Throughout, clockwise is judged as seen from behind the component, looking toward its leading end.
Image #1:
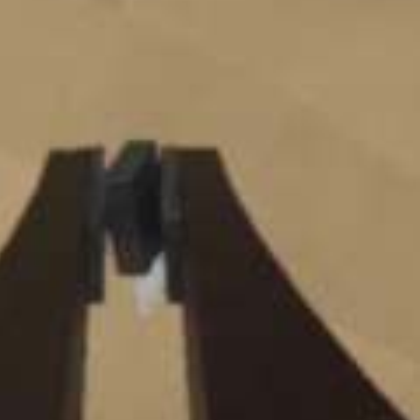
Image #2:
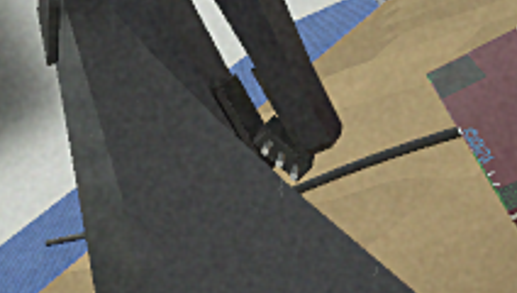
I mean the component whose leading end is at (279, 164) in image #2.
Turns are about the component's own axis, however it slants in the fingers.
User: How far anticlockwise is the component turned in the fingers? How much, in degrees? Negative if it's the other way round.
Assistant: -20
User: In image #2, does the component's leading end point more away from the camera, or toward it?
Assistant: Toward
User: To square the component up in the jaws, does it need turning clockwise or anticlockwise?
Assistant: Anticlockwise
